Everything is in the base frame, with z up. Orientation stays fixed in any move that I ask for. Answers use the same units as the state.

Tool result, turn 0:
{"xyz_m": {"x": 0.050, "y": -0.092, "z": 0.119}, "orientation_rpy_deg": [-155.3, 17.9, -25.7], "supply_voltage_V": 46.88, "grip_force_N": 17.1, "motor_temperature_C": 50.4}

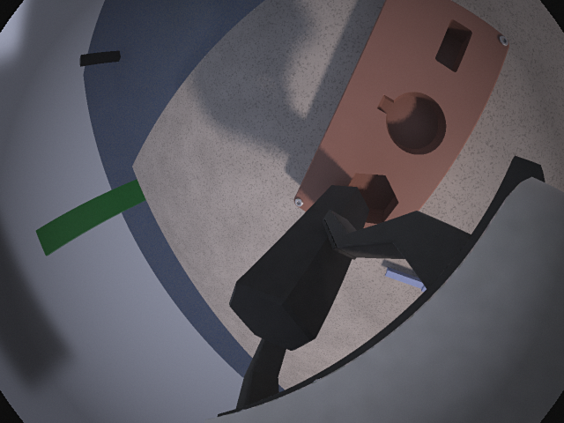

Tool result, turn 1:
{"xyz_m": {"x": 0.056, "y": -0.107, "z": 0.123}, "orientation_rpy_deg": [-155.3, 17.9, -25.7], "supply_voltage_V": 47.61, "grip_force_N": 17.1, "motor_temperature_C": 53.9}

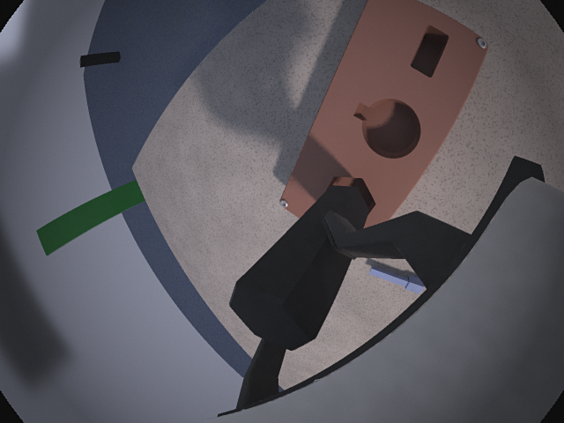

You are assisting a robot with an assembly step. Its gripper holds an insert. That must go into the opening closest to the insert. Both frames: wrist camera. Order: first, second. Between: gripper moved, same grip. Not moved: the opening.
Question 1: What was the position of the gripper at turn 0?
{"x": 0.050, "y": -0.092, "z": 0.119}

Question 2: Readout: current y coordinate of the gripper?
-0.107

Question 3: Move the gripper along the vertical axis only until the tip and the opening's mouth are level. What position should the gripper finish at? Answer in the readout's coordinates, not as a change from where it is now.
{"x": 0.056, "y": -0.107, "z": 0.116}

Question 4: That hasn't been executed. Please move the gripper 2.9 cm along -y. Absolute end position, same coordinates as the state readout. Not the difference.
{"x": 0.056, "y": -0.136, "z": 0.123}
